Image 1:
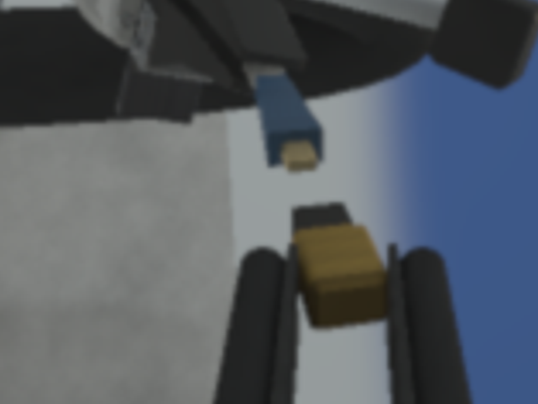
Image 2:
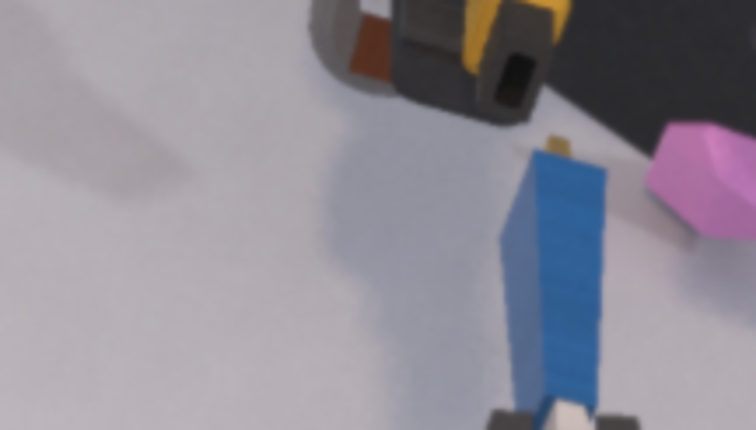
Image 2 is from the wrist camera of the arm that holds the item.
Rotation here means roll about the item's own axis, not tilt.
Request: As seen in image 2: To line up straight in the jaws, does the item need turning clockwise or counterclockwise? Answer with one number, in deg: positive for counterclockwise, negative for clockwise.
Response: 17
